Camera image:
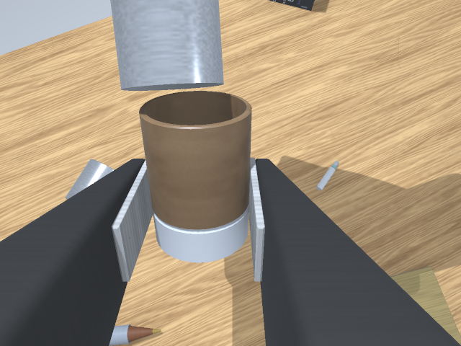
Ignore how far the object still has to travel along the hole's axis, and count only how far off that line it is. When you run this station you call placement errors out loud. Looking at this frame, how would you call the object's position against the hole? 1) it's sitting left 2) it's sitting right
1
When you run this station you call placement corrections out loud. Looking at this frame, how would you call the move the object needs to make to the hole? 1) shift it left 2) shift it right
2
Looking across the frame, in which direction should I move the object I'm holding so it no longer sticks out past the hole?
To the right.
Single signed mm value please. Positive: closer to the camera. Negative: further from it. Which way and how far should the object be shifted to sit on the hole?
2.1
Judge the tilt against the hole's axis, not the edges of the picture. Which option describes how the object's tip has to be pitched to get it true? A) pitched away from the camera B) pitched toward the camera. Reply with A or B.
A
